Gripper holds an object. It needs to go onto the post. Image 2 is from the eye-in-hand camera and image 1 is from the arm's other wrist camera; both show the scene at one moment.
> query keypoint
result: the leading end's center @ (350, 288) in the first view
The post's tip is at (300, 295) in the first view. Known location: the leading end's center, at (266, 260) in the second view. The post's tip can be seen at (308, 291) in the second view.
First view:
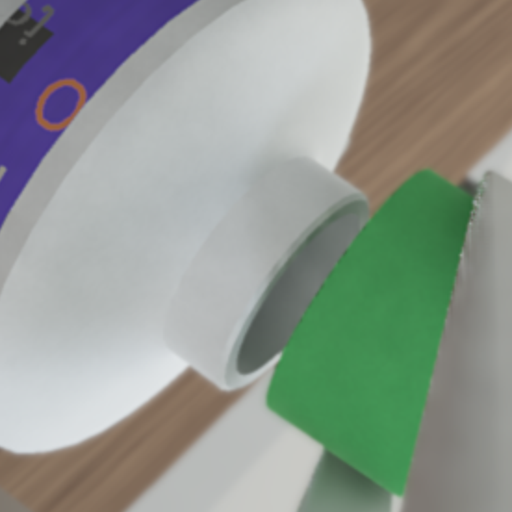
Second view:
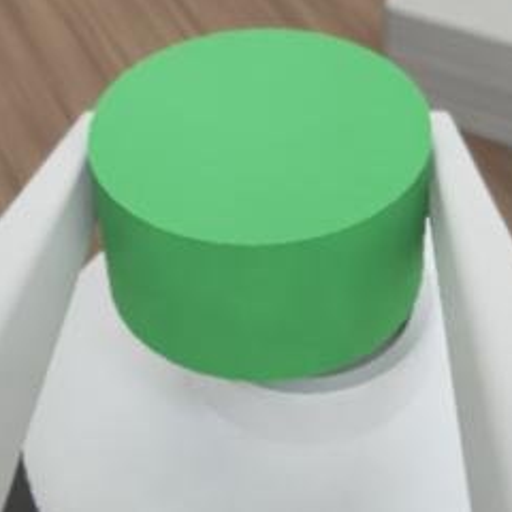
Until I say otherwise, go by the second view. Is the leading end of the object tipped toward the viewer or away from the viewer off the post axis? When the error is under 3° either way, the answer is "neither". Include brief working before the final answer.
If it were straight, the object would be seen about 42° from end-on
It's seen about 46° from end-on
Its rear end leans 46 - 42 = 4° away from the viewer, so its leading end points toward the viewer
Answer: Toward

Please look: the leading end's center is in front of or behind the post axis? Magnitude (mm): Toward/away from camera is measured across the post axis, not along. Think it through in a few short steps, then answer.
The second view: leading end at (266, 260), post at (308, 291)
The first view: leading end at (350, 288), post at (300, 295)
Let g be the gap along the axis, d the offset away from the second view's camera, and s the offset to the right in the second view
s ≈ -4.9 mm
In the second view it looks 3.6 mm out along the axis: 0.65 g + 0.76 d + 0.02 s = 3.6
In the first view it looks 4.7 mm out along the axis: 0.97 g + 0.22 d + 0.12 s = 4.7
Solving: g = 5.4 mm, d = 0.3 mm
Answer: 0.3 mm behind
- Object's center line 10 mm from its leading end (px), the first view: (414, 330)
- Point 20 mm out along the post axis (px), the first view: (423, 382)
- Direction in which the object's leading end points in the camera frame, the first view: [-0.83, -0.55, 0.05]
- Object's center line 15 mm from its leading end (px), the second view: (262, 163)
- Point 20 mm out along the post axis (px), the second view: (306, 172)
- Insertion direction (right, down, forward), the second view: [0.00, 0.75, 0.66]
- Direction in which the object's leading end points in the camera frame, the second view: [0.00, 0.79, 0.61]
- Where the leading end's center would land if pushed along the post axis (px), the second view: (268, 290)
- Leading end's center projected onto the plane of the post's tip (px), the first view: (317, 264)

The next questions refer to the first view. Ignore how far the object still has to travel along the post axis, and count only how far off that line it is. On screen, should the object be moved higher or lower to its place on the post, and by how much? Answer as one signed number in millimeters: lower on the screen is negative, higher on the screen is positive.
-4.5 mm

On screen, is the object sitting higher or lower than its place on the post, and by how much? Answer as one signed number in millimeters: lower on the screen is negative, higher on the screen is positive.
+4.5 mm
